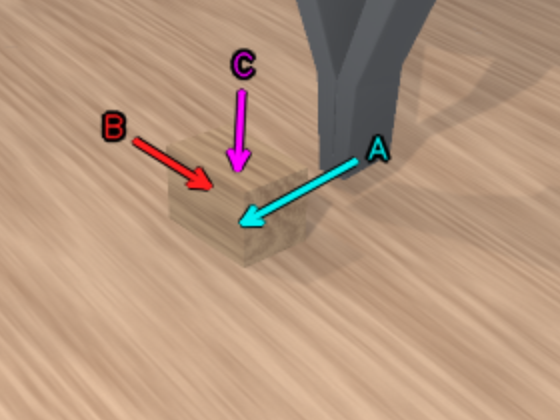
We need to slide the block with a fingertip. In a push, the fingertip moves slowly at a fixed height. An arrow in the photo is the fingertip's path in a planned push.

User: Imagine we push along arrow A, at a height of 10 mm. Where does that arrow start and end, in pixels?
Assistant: From [354, 161] to [243, 223]

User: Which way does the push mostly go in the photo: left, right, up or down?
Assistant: left

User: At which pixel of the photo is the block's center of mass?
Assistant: [236, 193]

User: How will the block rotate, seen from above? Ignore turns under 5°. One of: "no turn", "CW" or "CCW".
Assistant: CW
